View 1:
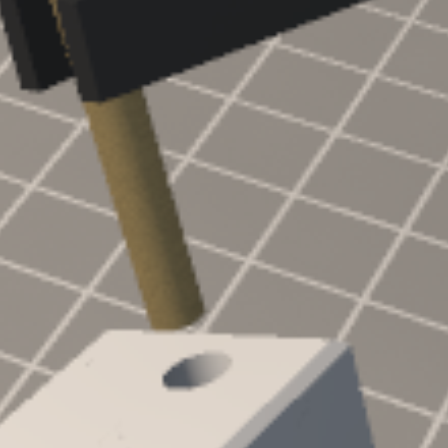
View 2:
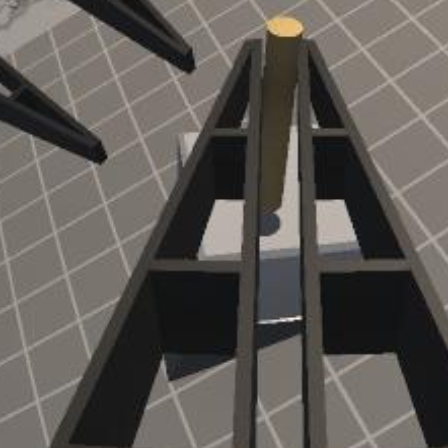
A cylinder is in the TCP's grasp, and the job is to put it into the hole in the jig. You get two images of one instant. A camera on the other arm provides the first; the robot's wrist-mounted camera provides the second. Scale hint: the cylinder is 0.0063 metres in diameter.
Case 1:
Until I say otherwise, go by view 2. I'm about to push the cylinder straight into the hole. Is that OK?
Yes. It's lined up and straight, so guide it straight in.

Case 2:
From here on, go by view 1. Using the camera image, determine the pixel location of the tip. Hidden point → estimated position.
(177, 317)

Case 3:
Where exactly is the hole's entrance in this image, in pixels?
(196, 370)

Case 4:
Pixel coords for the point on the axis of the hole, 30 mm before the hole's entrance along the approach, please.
(119, 111)

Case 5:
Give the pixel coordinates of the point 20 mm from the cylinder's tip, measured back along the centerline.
(126, 143)

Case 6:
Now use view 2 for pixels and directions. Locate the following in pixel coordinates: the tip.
(267, 201)

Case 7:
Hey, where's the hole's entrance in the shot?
(261, 222)

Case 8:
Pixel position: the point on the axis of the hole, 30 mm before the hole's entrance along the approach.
(273, 116)

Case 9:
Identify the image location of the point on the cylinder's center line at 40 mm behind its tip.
(283, 47)

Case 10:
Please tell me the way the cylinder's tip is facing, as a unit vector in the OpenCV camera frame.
[-0.08, 0.82, 0.56]

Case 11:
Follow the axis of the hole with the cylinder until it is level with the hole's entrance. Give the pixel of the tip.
(264, 222)

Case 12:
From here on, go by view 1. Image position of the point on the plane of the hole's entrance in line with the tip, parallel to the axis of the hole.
(193, 369)
